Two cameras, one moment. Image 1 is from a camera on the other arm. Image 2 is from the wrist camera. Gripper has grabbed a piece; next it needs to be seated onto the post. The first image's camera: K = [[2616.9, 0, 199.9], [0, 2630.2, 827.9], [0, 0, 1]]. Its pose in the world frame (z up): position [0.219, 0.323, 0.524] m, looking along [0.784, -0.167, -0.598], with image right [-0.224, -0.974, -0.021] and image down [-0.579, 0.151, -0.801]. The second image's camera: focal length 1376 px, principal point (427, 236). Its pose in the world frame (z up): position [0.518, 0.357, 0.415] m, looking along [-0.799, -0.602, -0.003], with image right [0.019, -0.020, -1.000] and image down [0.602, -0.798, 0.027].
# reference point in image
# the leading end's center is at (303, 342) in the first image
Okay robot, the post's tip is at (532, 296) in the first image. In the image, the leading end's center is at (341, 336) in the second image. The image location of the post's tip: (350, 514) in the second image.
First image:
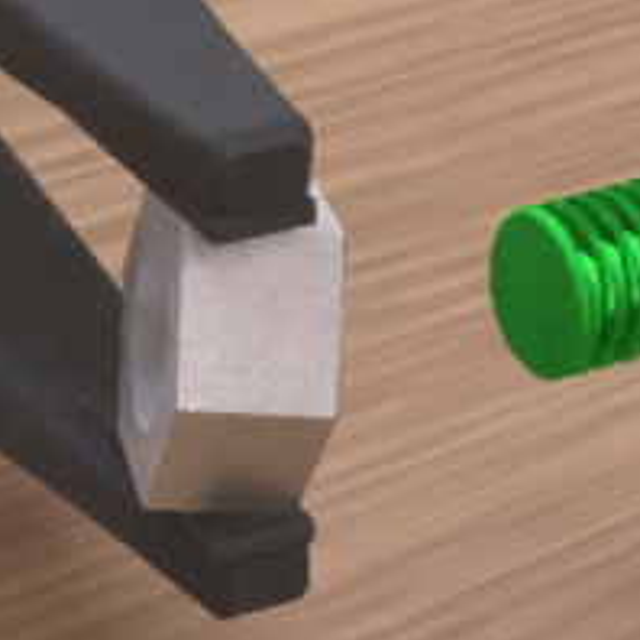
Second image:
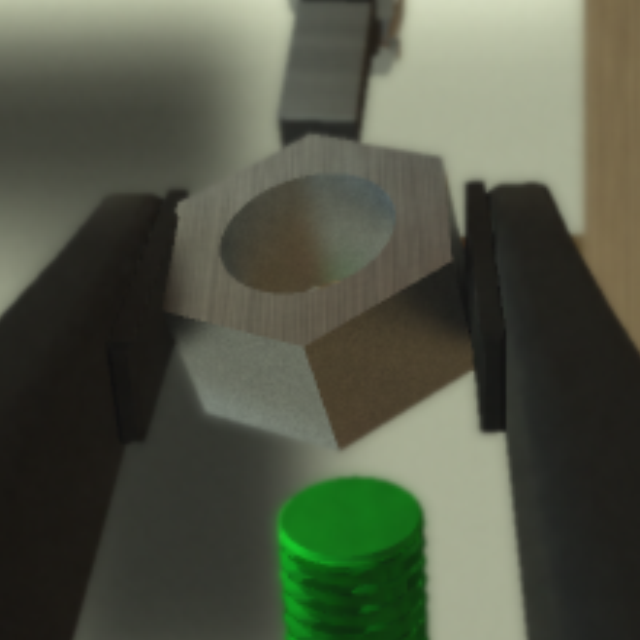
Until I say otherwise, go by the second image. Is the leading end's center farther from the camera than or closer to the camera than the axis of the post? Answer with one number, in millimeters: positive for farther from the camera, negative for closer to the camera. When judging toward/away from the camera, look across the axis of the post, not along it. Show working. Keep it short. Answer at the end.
The second image: leading end at (341, 336), post at (350, 514)
The first image: leading end at (303, 342), post at (532, 296)
Let g be the gap along the axis, d the offset away from the second image's camera, and s the offset to the right in the second image
s ≈ 0.0 mm
In the second image it looks 16.7 mm out along the axis: 0.83 g + 0.56 d = 16.7
In the first image it looks 19.8 mm out along the axis: 0.86 g - 0.46 d + 0.22 s = 19.8
Solving: g = 21.7 mm, d = -2.4 mm
Final answer: -2.4

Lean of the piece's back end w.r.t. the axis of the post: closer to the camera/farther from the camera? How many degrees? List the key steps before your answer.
If it were straight, the piece would be seen about 63° from end-on
It's seen about 47° from end-on
Its back end leans 63 - 47 = 16° closer to the camera, so its leading end points farther from the camera
Final answer: Closer, 16°

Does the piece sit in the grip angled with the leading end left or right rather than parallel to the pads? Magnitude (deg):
Right, 9°
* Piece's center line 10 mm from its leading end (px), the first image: (190, 335)
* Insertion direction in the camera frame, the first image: [0.89, -0.29, 0.35]
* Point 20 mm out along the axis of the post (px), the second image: (341, 342)
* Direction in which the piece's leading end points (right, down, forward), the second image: [0.18, 0.75, 0.64]
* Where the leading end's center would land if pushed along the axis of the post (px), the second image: (351, 526)
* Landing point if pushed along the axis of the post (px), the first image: (518, 287)

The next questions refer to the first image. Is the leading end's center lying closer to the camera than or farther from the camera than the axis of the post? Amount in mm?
Farther, 2.1 mm

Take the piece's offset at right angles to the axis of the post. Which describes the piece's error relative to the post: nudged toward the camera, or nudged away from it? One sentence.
It's nudged away from the camera.
